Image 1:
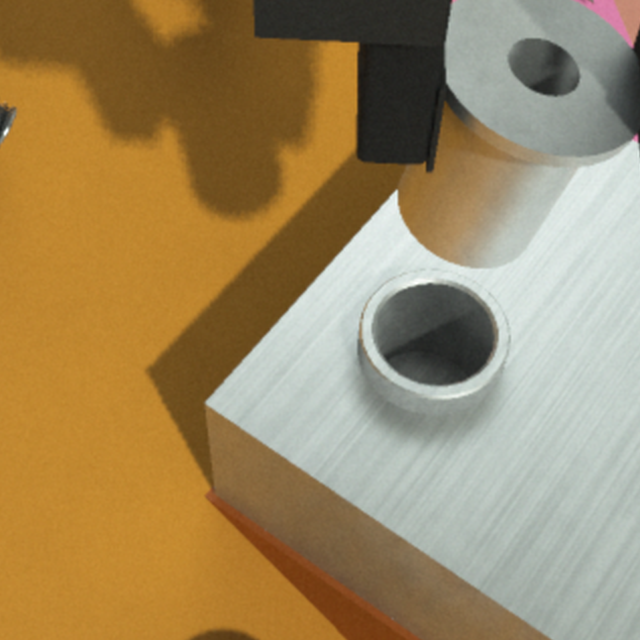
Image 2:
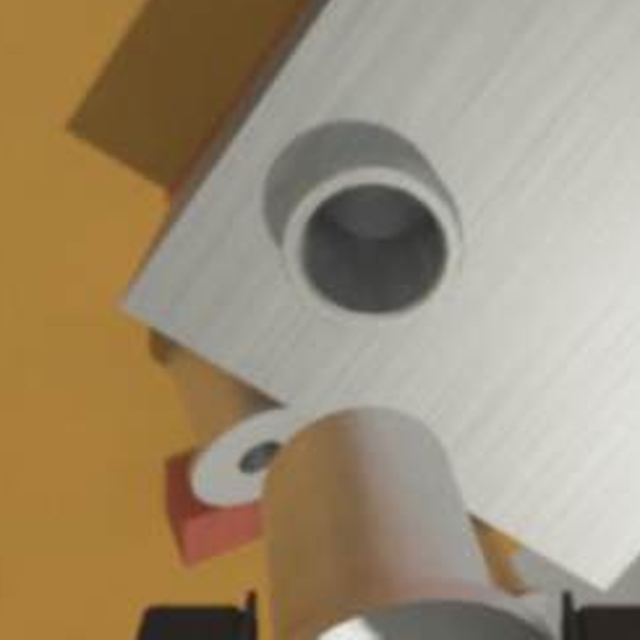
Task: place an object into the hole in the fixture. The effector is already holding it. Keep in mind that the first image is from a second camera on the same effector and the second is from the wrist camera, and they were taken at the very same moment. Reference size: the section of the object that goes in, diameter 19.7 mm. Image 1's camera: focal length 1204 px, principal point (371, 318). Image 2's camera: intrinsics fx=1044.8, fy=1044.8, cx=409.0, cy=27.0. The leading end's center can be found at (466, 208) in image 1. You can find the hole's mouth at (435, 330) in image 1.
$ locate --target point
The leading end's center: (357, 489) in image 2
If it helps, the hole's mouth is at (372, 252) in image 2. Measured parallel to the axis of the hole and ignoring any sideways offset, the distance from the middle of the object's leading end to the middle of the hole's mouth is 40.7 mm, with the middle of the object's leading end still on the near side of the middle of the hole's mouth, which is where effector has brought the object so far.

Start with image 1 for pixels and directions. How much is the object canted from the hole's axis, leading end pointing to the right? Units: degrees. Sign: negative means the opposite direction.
-11.1
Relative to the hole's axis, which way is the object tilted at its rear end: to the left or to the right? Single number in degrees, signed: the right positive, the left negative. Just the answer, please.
+11.1
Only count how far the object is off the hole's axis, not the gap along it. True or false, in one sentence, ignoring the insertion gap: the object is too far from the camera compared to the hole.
False, it is not too far from the camera.
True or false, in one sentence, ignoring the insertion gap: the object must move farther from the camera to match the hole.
True, it must move farther from the camera.
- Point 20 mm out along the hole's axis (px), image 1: (449, 262)
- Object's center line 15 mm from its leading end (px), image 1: (504, 138)
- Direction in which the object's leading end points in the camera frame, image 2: [-0.20, -0.27, 0.94]
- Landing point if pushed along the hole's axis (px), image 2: (371, 286)
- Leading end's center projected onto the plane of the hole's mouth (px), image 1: (434, 358)
